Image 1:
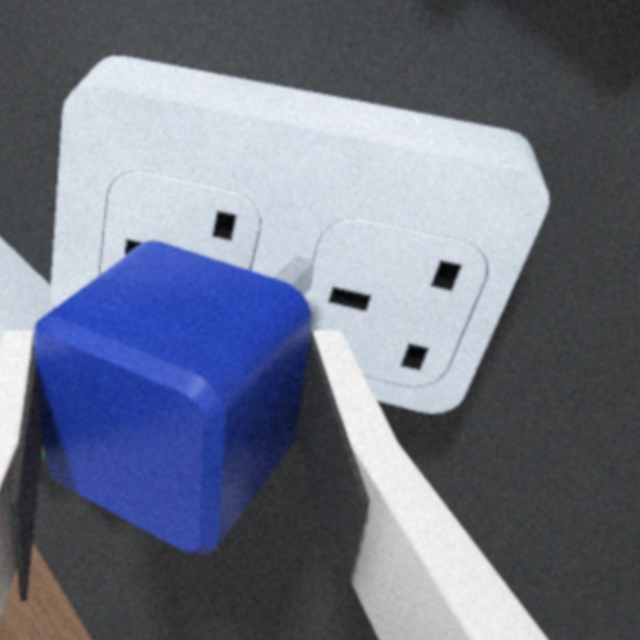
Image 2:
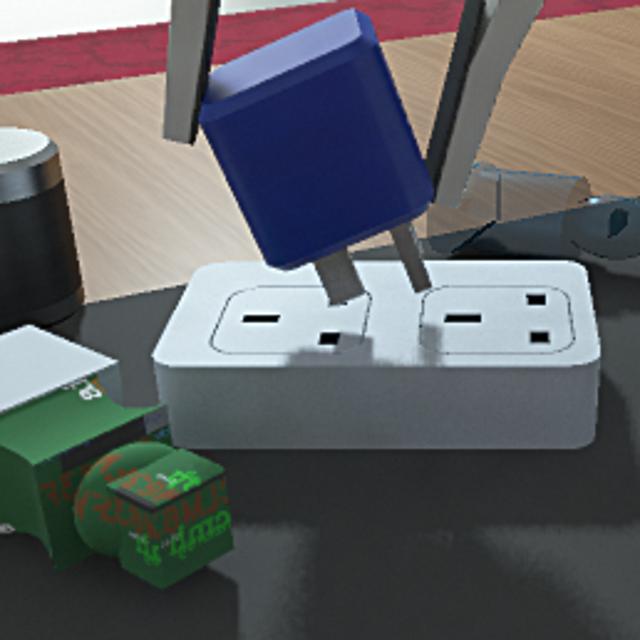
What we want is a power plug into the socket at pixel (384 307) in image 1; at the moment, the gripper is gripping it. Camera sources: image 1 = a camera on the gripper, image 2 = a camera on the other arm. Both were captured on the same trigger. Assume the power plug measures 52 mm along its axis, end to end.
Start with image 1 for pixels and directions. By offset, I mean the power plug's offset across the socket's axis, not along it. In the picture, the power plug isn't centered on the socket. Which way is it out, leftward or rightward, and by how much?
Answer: Leftward, 26 mm
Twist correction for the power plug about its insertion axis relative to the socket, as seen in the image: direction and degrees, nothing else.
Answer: clockwise 8°
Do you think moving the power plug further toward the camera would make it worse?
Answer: Yes
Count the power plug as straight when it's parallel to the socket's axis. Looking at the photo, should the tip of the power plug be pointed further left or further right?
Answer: It should be pointed further left.
